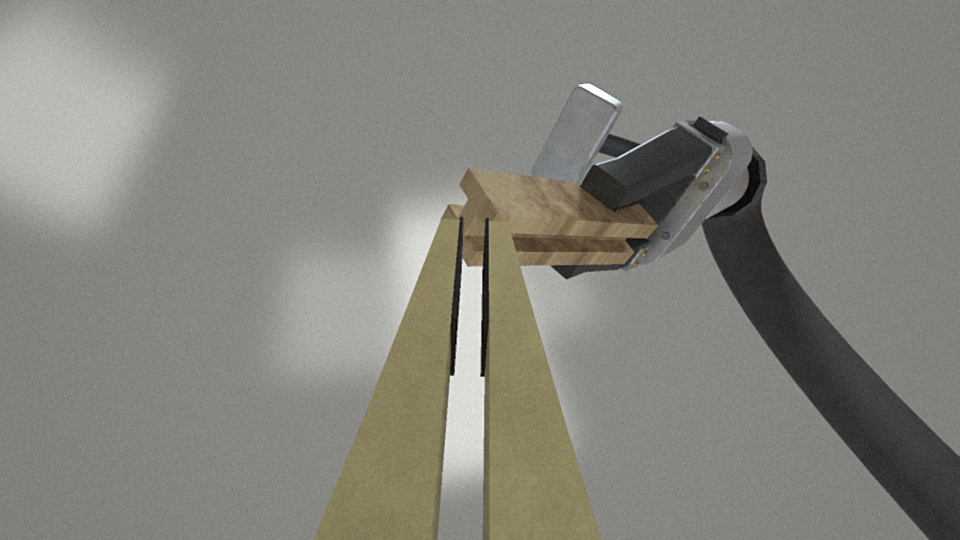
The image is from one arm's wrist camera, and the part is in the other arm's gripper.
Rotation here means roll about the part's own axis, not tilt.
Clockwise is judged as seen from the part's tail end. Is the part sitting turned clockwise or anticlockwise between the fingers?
Anticlockwise
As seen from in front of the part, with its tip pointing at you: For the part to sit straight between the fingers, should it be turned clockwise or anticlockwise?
Anticlockwise
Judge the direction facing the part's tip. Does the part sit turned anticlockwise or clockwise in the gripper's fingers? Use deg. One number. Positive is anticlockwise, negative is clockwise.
-6
